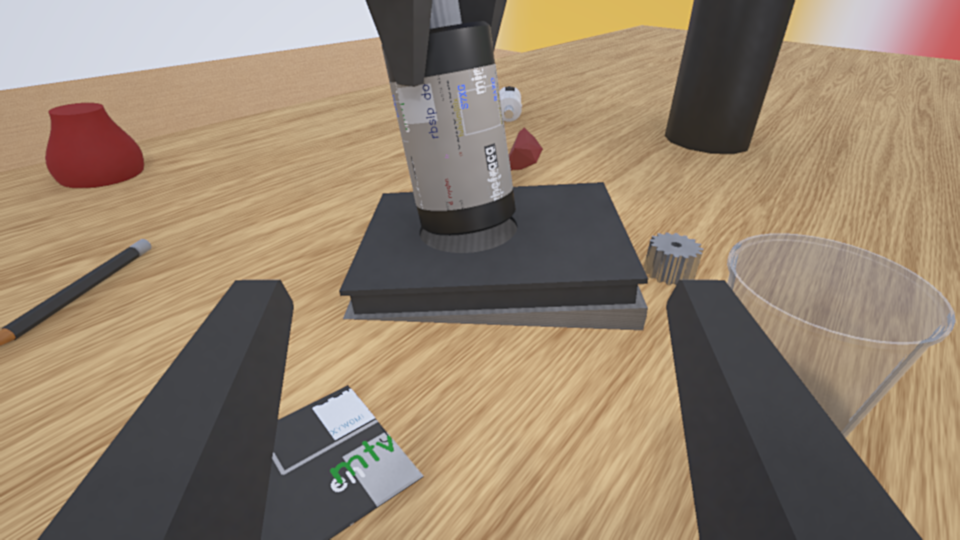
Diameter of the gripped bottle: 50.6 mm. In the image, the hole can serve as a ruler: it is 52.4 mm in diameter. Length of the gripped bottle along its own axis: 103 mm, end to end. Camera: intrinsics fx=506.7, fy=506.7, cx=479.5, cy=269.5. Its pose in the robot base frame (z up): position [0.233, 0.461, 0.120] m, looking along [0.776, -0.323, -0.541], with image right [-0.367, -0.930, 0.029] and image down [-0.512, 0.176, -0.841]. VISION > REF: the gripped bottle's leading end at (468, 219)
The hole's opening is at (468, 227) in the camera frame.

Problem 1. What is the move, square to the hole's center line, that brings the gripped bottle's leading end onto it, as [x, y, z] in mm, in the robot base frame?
[0.3, 0.6, -0.1]

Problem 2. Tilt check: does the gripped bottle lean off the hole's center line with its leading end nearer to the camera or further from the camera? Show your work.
If it were straight, the gripped bottle would be seen about 63° from end-on
It's seen about 73° from end-on
Its back end leans 73 - 63 = 10° further from the camera, so its leading end points nearer to the camera
=> Nearer

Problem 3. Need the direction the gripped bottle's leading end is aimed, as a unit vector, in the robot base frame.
[-0.22, -0.12, -0.97]

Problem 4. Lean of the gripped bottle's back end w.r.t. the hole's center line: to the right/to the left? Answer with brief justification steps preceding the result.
Leading end at (468, 219)
50 mm back along its center line: (451, 122)
If it were straight, that would be at (460, 125)
The difference has a component of 9.3 px to the left
At about 2.08 px/mm, that's 9.3 / 2.08 = 4.5 mm
Its back end leans asin(4.5 / 50) = 5° that way, so its leading end points to the right
=> Left

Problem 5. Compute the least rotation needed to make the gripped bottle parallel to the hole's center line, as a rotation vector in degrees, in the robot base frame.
[2, -11, 1]
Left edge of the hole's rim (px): (419, 231)
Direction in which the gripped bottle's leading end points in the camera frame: [0.16, 0.91, 0.39]
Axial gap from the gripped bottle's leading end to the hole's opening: 4.9 mm
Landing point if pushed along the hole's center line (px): (469, 227)
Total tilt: 11 degrees
